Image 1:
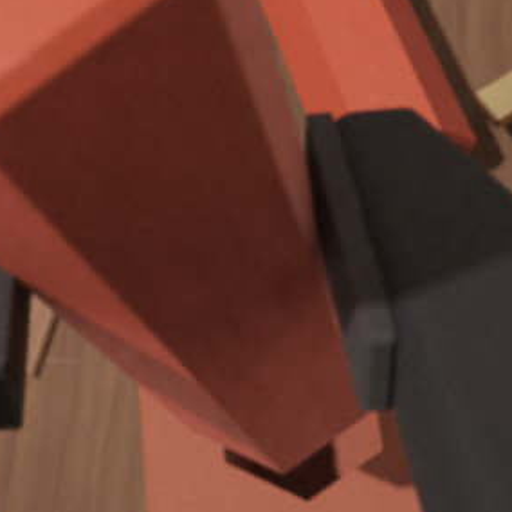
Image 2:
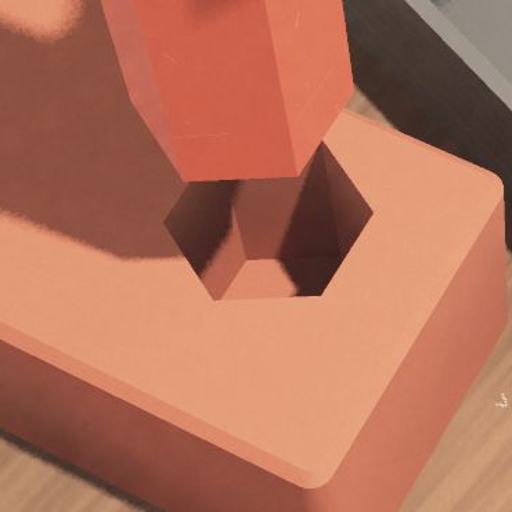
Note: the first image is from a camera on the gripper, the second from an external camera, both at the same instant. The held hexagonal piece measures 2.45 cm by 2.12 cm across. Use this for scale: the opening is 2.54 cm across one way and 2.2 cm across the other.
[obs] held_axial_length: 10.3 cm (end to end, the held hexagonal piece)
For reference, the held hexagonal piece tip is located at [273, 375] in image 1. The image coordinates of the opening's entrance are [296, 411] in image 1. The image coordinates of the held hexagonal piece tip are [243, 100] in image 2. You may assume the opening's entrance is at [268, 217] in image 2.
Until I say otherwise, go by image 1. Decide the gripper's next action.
It's lined up and straight, so guide it straight in.
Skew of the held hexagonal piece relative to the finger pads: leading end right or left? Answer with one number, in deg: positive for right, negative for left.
11
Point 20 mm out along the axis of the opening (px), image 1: [277, 382]
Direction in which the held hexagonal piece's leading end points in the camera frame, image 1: [0.33, 0.37, 0.87]
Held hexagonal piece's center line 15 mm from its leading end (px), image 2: [225, 20]
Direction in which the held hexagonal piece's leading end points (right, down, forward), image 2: [0.05, 0.46, 0.89]
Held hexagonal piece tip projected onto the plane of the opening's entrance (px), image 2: [268, 216]
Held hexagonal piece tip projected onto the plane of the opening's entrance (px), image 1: [296, 412]
